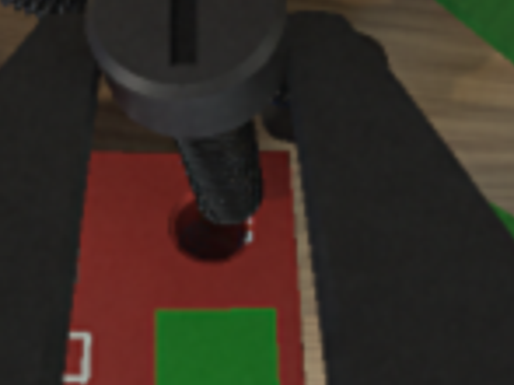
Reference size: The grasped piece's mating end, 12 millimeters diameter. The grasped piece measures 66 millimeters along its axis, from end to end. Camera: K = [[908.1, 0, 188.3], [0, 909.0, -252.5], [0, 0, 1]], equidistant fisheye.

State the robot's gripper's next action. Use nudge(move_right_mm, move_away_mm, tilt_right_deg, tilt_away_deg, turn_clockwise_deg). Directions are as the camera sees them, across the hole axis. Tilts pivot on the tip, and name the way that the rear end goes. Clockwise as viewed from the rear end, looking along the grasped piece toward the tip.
nudge(-3.0, -4.4, 5, 6, 0)
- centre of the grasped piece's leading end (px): (230,194)
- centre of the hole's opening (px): (211,225)
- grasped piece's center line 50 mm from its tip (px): (198,66)
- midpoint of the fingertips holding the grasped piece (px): (193,24)
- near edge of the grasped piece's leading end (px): (230,225)
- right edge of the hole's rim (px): (249,225)
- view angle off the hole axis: 23°
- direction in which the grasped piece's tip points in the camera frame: [0.12, 0.73, 0.67]
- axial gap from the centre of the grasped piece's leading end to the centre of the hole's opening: 4 mm
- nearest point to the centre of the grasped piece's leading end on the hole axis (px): (211,217)
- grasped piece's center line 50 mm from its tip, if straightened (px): (235,31)
